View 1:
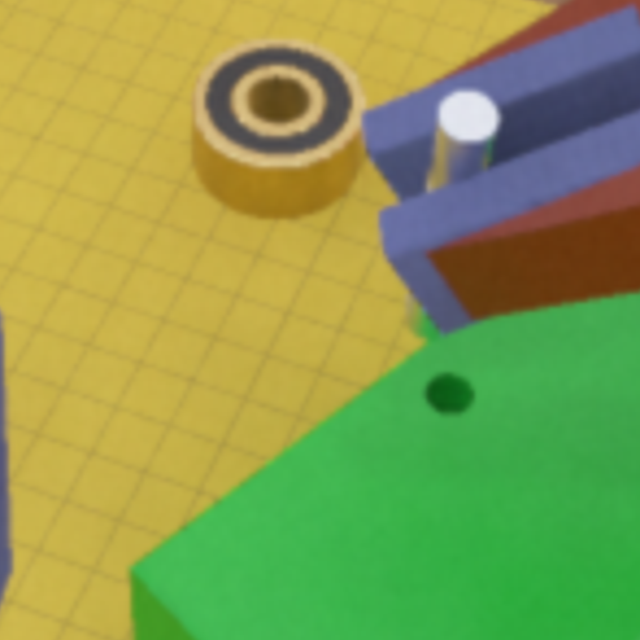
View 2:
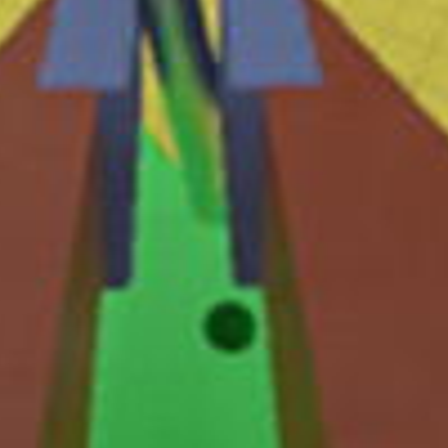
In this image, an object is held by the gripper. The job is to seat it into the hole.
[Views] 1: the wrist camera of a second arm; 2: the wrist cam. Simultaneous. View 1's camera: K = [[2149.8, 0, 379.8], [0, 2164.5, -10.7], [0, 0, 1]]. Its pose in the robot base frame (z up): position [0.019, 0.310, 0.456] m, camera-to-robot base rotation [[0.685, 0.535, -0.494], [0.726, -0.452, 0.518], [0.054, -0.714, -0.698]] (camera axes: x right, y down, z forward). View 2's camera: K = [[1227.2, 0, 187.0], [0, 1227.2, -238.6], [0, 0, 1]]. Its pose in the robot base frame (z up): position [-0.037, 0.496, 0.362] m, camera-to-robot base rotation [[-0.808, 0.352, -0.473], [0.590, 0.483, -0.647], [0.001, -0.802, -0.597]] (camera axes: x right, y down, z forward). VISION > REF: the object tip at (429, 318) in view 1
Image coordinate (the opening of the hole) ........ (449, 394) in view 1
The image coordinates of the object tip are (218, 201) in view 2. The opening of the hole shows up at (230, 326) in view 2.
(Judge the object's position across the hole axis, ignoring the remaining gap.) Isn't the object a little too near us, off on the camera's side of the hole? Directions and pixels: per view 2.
No
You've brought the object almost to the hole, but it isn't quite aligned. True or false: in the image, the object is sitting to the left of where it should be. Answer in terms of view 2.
True
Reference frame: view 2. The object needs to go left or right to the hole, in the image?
Right
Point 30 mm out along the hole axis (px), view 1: (468, 247)
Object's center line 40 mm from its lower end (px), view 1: (463, 142)
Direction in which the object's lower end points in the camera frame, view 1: [-0.07, 0.60, 0.80]
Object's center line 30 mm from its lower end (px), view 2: (174, 20)
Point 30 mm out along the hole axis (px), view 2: (236, 172)
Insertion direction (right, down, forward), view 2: [0.00, 0.80, 0.60]
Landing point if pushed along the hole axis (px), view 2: (215, 292)
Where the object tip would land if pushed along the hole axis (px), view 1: (419, 406)
